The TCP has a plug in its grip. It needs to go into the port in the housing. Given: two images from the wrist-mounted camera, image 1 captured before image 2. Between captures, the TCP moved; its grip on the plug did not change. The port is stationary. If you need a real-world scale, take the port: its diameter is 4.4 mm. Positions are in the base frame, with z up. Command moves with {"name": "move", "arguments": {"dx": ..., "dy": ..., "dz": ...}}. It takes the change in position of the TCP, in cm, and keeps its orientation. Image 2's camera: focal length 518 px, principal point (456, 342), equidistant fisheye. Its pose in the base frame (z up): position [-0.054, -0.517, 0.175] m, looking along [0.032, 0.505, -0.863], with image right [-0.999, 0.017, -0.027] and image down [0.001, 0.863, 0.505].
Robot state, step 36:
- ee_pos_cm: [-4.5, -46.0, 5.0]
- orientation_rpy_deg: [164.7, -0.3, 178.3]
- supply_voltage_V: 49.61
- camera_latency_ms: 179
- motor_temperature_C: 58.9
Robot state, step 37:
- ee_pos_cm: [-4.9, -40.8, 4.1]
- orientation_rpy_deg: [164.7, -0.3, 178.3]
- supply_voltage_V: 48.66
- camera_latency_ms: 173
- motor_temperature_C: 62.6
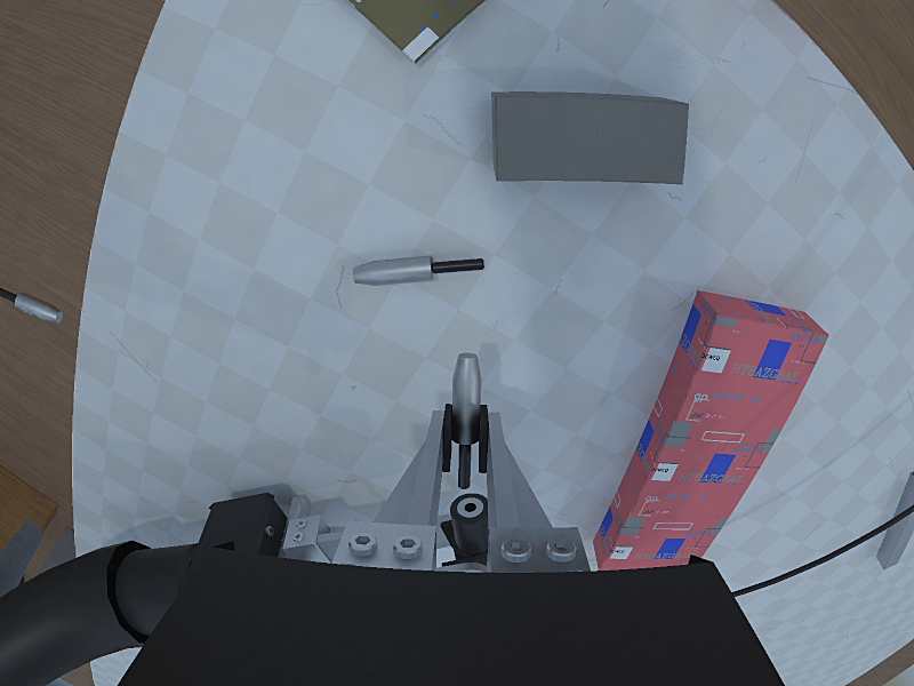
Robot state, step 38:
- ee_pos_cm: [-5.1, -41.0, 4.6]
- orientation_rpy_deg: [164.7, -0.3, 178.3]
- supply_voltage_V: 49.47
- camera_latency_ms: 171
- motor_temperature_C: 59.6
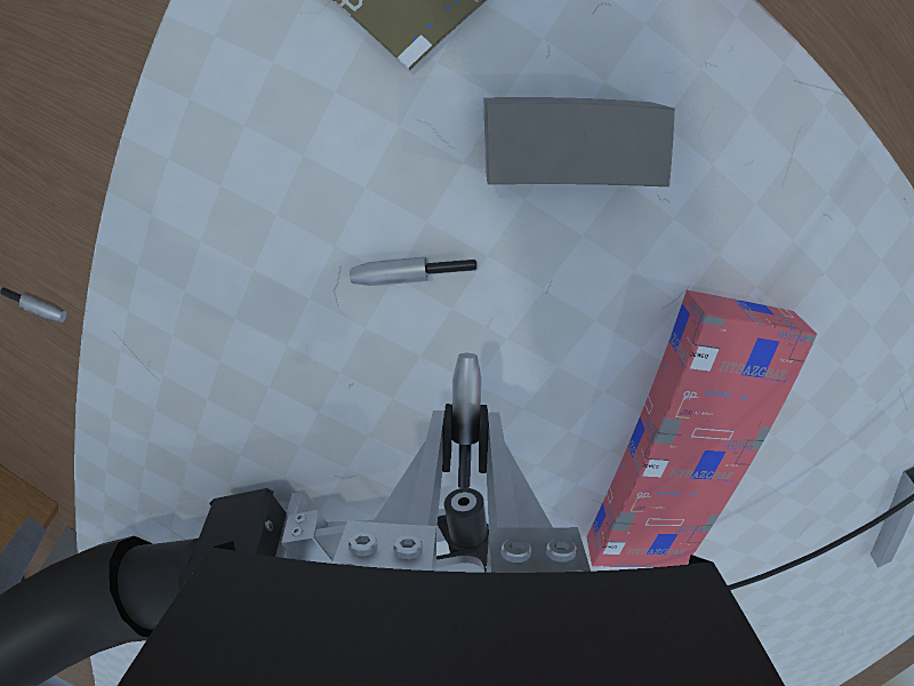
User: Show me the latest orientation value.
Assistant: [164.7, -0.3, 178.3]
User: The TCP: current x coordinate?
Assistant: -5.1 cm
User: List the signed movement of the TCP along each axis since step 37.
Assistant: [-0.2, -0.2, 0.5]
